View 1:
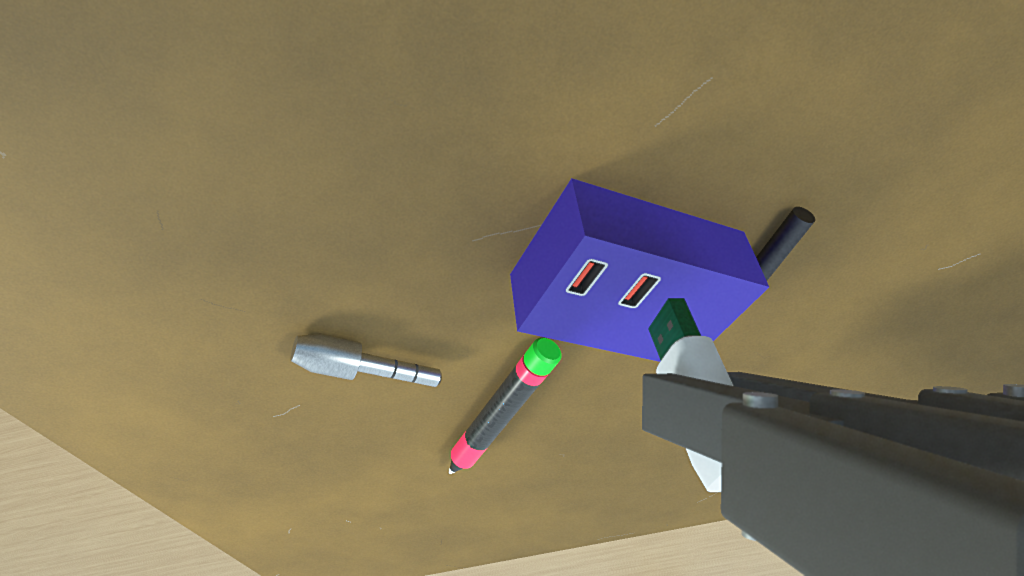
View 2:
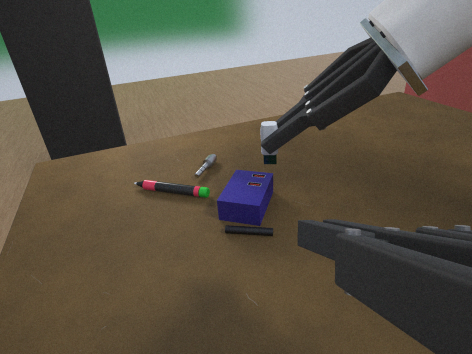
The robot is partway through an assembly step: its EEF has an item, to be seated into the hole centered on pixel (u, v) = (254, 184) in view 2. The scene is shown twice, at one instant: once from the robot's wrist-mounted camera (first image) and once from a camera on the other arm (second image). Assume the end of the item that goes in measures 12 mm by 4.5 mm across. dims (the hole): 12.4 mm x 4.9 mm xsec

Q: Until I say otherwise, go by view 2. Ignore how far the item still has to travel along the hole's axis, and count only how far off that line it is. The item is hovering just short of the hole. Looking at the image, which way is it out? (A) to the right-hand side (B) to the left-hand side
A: A
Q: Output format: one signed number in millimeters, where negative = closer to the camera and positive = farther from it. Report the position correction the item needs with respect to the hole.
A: -3
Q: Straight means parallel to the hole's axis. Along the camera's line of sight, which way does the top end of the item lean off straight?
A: Toward the camera
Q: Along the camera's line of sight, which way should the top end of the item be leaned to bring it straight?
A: Away from the camera
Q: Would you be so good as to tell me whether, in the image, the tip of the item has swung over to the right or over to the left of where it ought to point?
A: It has swung 2° over to the right.
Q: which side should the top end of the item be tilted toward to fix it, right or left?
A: right
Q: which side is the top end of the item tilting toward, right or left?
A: left
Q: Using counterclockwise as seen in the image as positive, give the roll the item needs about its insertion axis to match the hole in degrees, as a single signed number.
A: -10
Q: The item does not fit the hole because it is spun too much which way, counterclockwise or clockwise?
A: counterclockwise
